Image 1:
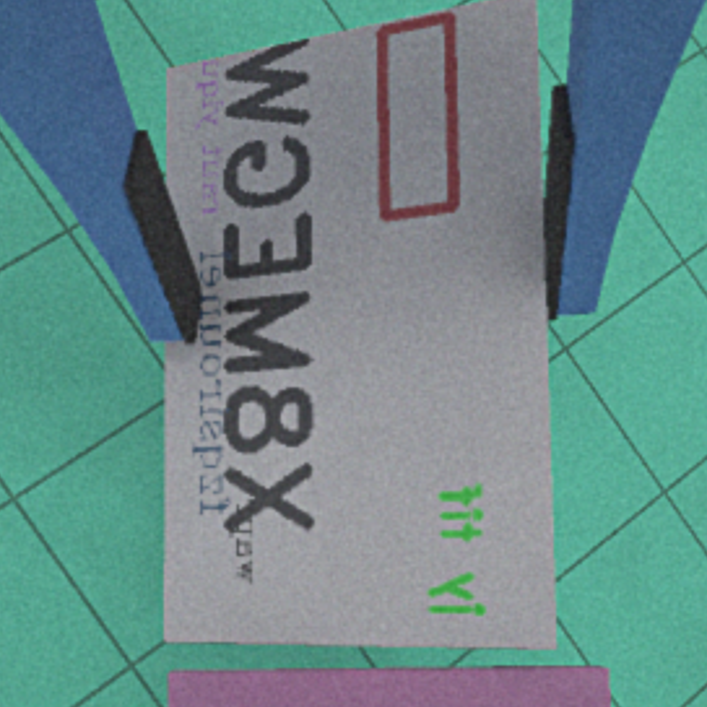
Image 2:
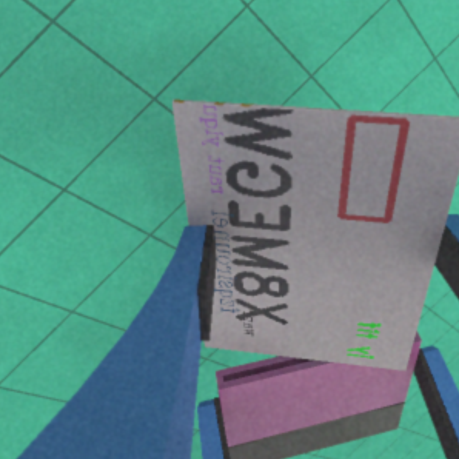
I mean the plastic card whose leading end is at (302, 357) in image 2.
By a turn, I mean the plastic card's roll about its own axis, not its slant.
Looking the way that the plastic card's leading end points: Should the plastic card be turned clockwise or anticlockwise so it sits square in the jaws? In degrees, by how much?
9 degrees anticlockwise

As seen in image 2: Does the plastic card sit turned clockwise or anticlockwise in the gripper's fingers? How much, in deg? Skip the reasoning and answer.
9 degrees clockwise

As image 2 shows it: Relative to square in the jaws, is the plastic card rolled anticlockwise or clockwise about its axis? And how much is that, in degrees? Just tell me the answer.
9 degrees clockwise

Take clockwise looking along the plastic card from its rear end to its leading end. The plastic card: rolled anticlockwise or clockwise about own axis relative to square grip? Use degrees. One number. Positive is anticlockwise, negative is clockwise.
-9
